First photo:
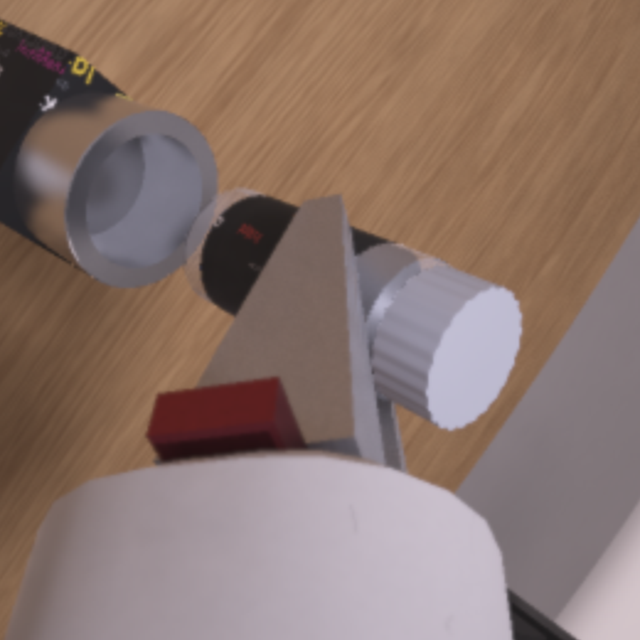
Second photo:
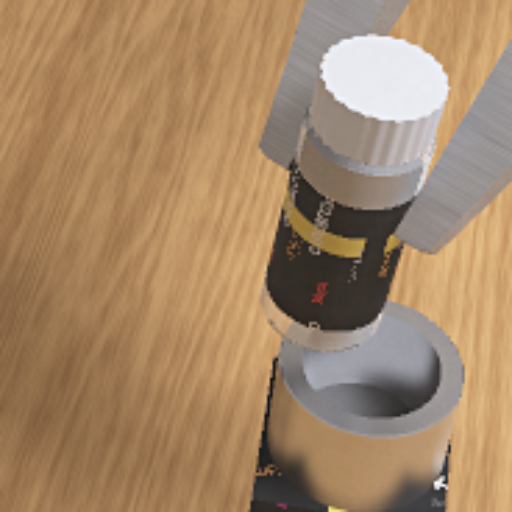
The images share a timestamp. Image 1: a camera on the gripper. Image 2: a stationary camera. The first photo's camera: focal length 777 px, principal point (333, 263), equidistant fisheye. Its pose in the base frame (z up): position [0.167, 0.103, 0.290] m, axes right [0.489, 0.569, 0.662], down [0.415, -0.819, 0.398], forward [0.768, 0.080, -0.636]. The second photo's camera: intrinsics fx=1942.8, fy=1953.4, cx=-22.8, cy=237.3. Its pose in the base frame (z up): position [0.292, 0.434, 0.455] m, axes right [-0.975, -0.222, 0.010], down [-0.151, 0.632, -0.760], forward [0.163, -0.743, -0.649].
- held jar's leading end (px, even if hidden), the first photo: (228, 244)
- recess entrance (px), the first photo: (146, 202)
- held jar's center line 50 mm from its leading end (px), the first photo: (391, 320)
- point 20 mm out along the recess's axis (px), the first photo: (198, 227)
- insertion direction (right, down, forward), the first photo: [-0.71, -0.32, 0.63]
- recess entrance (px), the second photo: (371, 364)
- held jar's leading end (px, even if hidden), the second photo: (318, 311)
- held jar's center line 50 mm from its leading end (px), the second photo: (364, 149)
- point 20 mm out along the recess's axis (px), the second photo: (383, 304)
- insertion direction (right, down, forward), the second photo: [0.01, 0.70, 0.72]
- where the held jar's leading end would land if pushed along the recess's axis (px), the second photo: (310, 358)
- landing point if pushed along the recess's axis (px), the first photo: (186, 224)
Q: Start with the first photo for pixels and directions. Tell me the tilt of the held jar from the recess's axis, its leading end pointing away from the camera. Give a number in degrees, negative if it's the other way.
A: +4
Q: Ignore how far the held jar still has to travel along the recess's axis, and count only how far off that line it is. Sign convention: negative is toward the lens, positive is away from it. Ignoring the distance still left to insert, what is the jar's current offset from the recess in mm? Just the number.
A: 13.7
